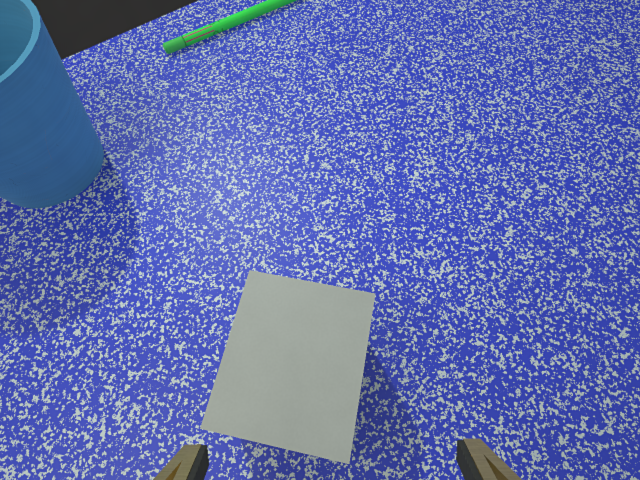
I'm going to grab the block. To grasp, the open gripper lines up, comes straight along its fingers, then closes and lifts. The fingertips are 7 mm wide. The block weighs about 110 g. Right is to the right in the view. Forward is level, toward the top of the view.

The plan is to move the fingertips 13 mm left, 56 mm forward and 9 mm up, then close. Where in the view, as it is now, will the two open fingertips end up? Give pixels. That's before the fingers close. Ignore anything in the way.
(183, 267) and (397, 261)

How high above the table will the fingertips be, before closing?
61 mm

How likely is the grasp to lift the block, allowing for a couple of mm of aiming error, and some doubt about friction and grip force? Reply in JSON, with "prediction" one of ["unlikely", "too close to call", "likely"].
{"prediction": "unlikely"}
